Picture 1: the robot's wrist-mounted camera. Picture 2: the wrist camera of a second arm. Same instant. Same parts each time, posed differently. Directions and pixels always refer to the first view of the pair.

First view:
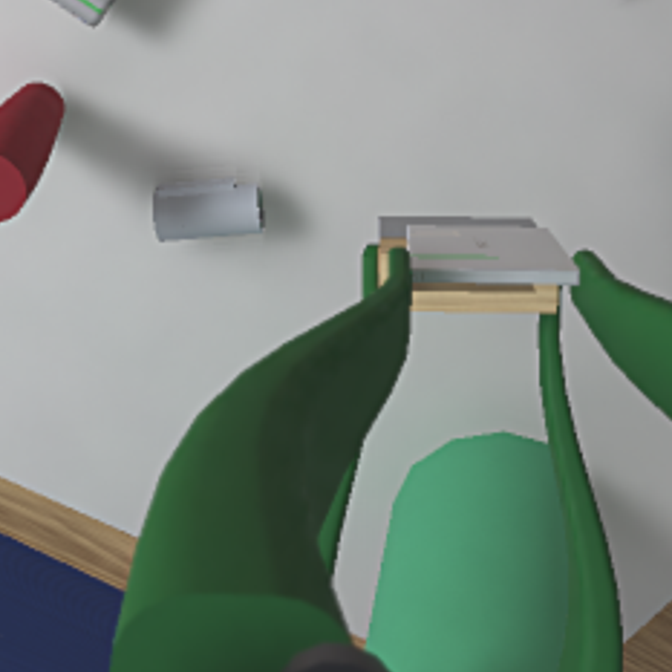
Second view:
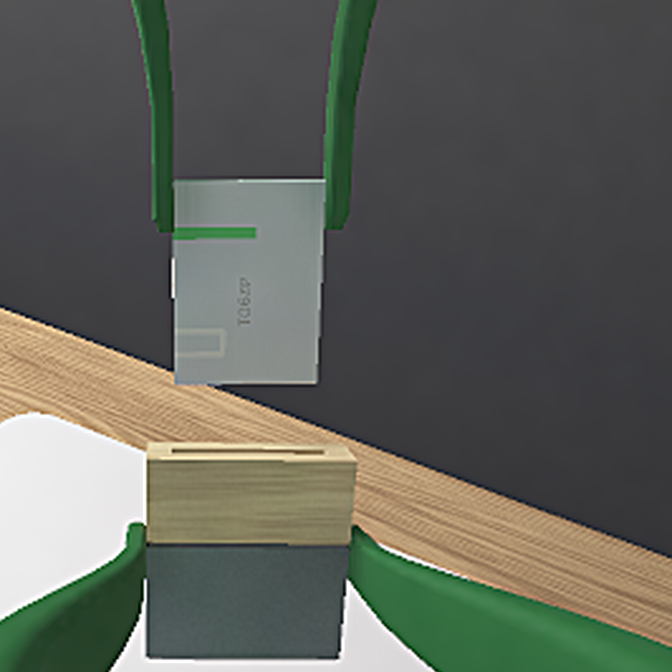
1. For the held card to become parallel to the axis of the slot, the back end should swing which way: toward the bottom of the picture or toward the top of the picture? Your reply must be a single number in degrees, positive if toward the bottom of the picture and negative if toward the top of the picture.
1

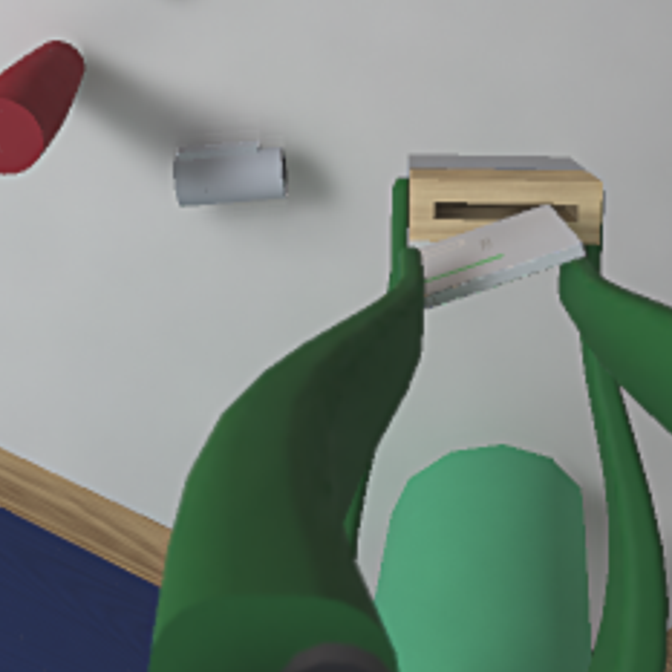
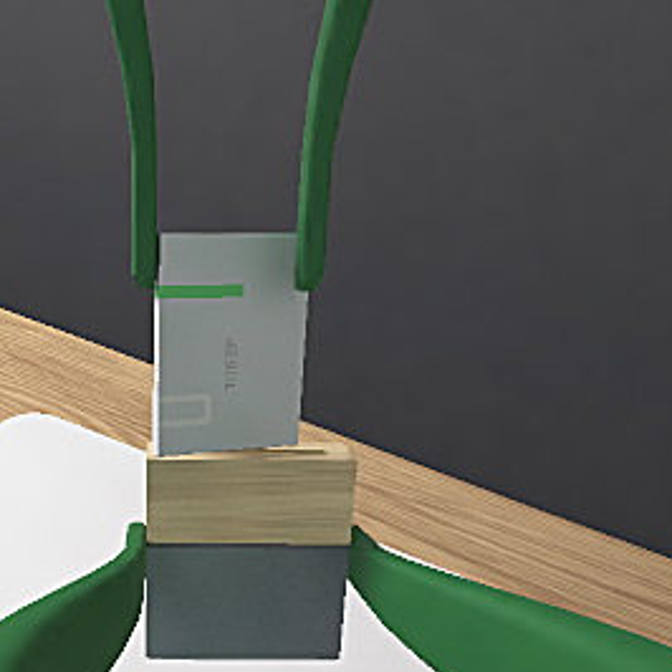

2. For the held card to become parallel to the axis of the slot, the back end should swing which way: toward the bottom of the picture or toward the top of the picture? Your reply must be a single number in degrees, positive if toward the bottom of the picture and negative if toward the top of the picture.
0

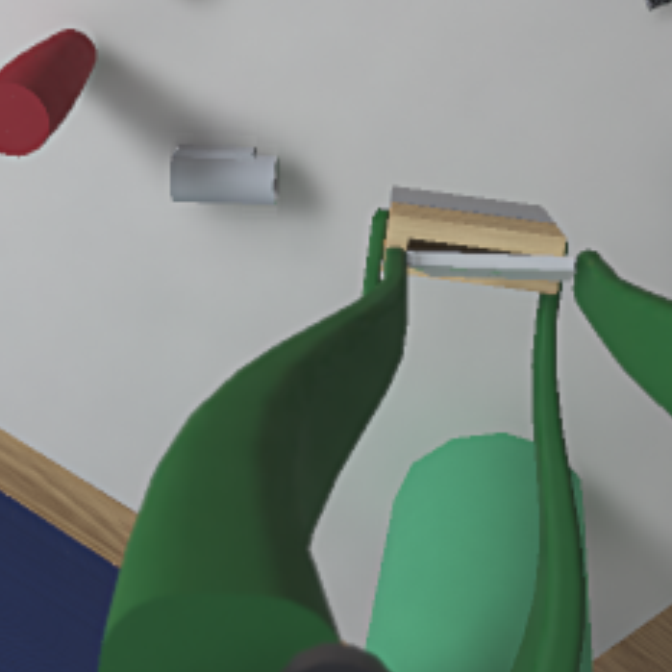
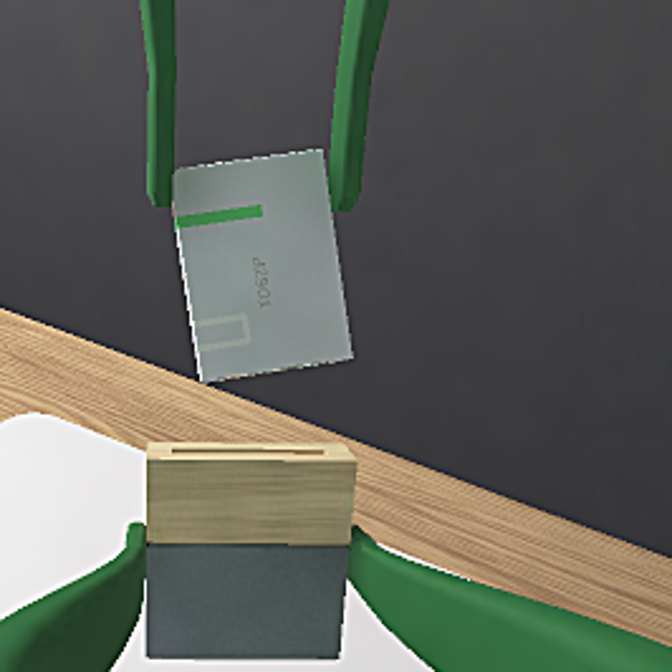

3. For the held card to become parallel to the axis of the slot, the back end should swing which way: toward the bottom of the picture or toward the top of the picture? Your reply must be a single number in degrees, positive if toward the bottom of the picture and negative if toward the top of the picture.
16

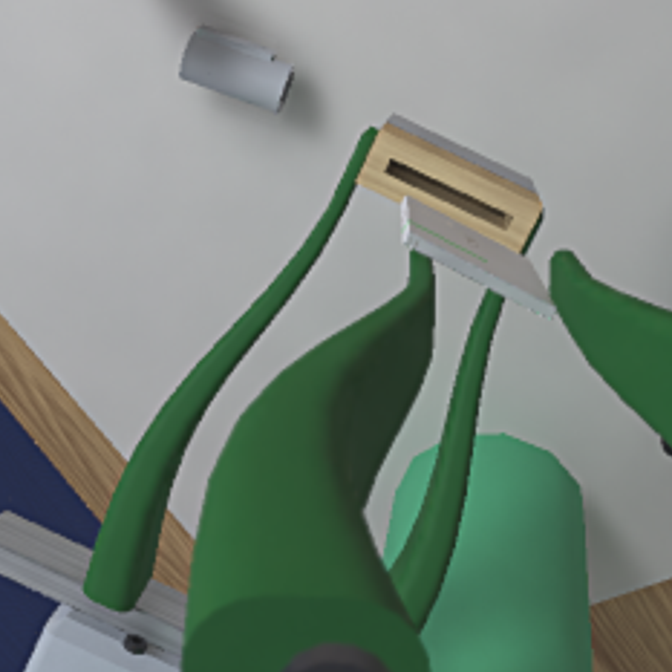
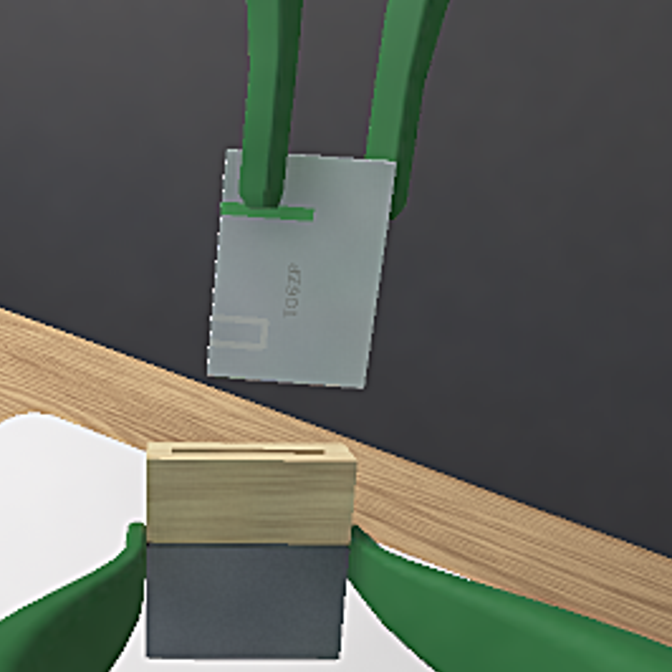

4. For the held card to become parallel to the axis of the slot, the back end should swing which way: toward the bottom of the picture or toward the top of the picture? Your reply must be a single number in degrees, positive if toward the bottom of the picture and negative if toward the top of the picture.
0

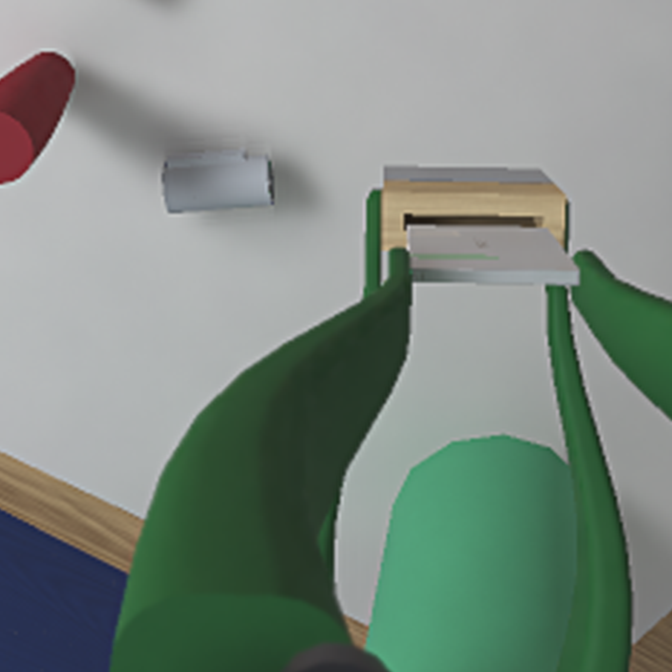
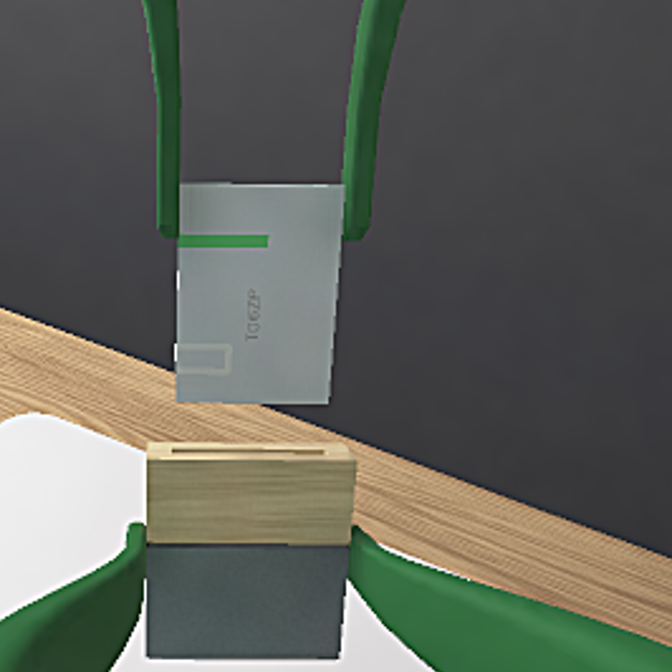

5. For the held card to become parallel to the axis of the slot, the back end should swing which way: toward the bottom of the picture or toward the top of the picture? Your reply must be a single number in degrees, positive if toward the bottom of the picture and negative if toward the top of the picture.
0

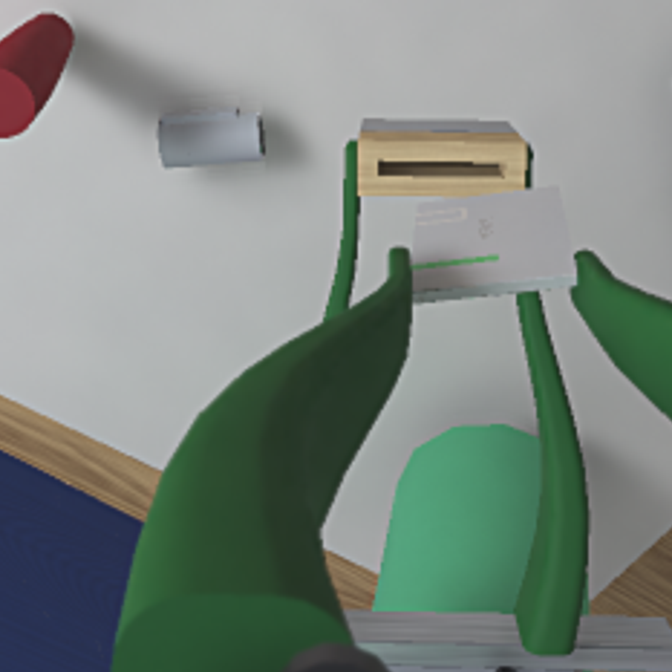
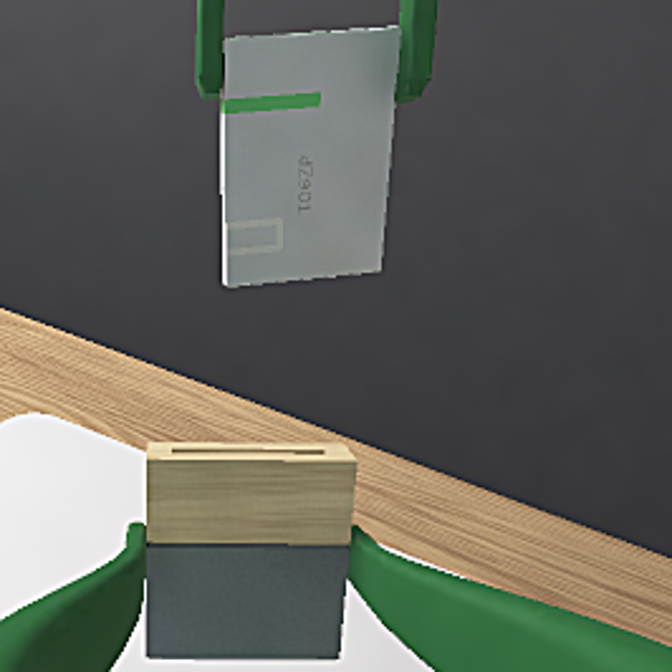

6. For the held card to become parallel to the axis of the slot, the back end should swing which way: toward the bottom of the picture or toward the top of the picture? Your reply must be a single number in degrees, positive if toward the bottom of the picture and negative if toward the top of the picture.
-12
